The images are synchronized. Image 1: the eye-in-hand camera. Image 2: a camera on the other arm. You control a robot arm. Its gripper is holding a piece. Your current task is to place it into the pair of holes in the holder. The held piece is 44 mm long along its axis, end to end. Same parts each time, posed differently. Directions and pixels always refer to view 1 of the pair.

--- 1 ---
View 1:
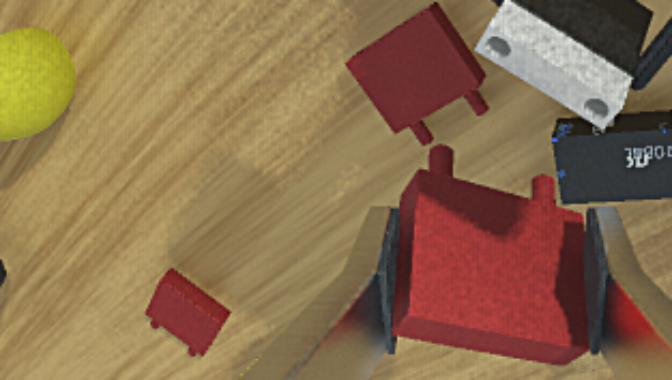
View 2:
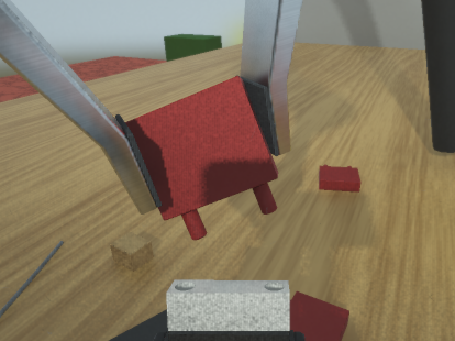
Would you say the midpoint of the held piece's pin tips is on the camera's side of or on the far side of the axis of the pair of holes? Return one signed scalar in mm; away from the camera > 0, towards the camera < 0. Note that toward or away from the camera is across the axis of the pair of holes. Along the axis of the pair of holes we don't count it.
19.8
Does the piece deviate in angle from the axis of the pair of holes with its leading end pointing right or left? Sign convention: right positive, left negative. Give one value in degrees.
-21
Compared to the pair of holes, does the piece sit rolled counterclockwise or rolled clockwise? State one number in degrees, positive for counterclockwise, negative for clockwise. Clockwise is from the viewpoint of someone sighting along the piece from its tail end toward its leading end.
-3
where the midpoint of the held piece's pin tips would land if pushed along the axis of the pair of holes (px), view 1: [511, 129]

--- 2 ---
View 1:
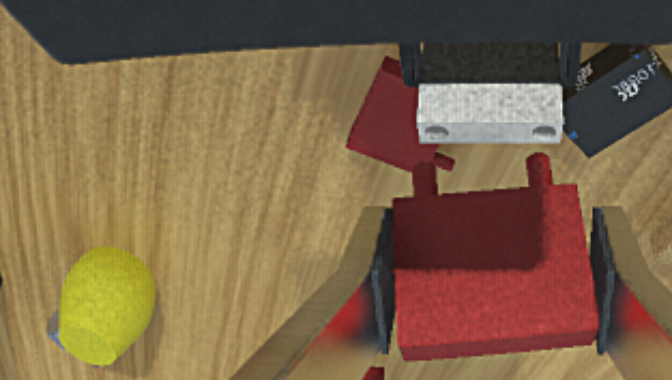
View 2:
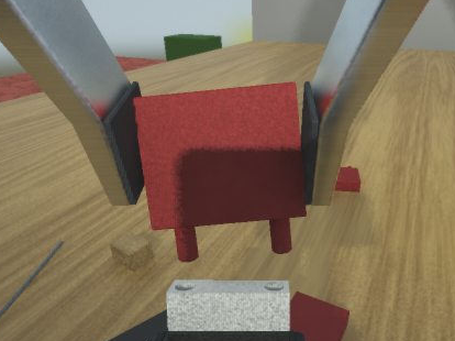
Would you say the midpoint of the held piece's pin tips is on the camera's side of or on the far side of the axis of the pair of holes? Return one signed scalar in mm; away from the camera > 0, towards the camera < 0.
-3.6
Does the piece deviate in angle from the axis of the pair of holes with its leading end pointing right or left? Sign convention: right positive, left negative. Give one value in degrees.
-5
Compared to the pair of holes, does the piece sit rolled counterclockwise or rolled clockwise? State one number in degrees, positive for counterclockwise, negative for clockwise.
0
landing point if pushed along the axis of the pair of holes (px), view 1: [481, 123]

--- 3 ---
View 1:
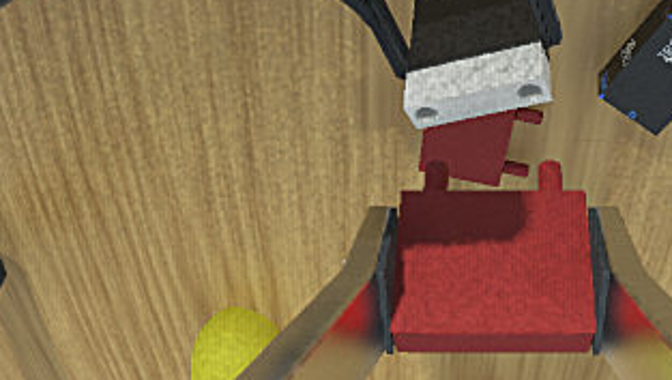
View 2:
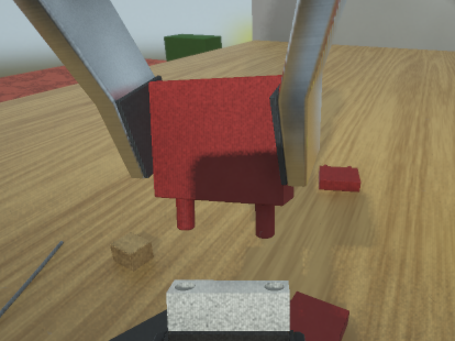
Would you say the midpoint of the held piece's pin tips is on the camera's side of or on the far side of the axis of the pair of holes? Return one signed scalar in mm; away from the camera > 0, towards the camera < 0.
4.9
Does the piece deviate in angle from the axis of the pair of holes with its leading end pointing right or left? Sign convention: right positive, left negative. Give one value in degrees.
0
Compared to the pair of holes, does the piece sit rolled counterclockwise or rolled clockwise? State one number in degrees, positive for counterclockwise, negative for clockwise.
-18
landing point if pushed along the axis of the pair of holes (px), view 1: [493, 117]

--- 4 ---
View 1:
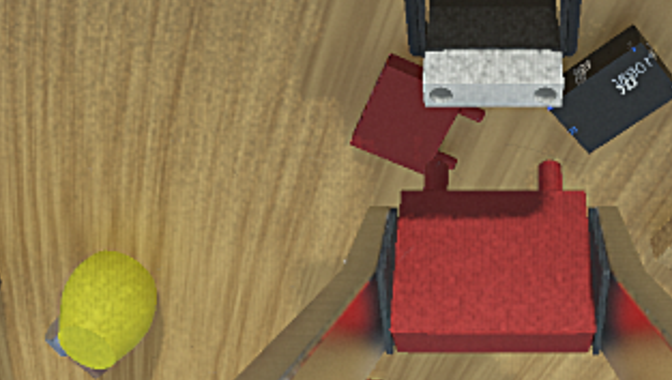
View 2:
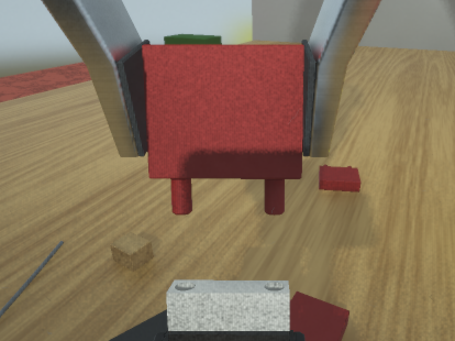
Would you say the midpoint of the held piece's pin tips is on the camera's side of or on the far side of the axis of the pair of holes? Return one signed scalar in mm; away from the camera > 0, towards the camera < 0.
0.0
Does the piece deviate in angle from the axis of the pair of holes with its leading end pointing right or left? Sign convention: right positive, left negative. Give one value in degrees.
0
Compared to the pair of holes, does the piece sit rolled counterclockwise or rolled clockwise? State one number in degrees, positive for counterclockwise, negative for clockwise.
0
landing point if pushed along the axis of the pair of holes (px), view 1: [493, 95]

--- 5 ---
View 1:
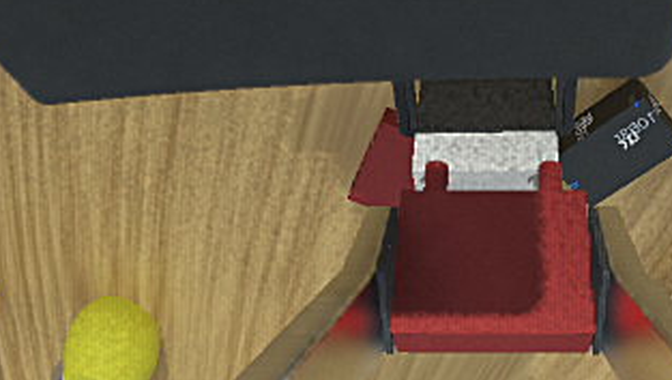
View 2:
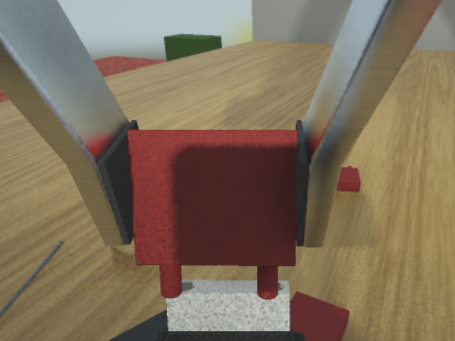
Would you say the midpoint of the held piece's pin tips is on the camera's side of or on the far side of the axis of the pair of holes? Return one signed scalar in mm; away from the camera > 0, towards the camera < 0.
-7.8
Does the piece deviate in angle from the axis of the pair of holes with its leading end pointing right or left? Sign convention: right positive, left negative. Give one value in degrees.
0
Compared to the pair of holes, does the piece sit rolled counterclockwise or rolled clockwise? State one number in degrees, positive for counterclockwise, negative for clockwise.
-1
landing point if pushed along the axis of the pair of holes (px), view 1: [493, 161]

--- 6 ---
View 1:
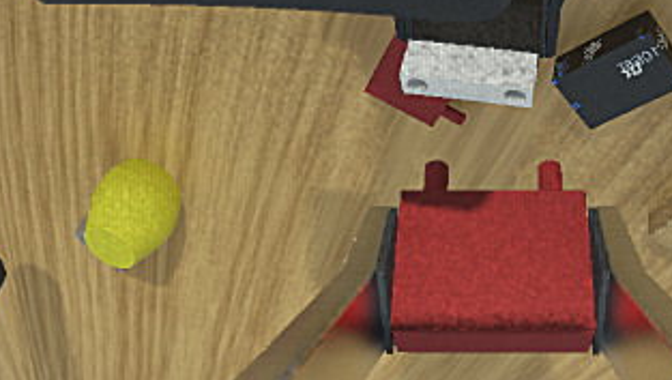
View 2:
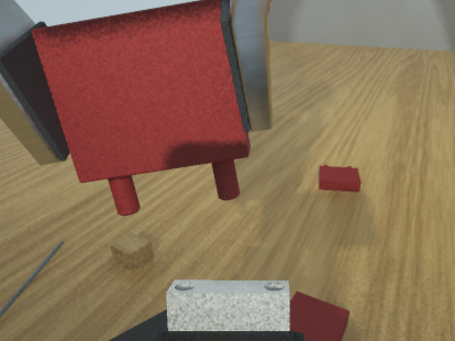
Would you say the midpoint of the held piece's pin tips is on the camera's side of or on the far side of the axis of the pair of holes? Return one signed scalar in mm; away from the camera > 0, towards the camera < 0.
-10.6
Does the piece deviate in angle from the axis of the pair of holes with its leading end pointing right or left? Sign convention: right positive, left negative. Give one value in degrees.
-8
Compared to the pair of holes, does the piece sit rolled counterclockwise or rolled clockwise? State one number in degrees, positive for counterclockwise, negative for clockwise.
0
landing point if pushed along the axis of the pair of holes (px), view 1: [509, 74]
